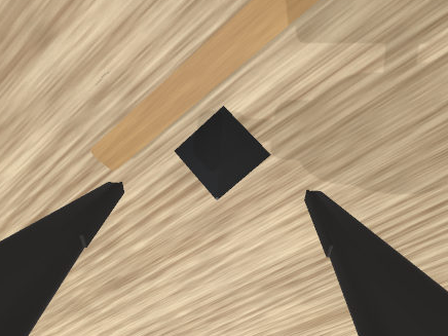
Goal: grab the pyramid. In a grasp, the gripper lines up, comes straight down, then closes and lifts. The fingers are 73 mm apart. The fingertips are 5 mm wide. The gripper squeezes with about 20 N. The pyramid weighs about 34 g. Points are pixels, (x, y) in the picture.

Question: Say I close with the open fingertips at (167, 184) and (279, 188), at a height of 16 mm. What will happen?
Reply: It slips out as the fingers close.
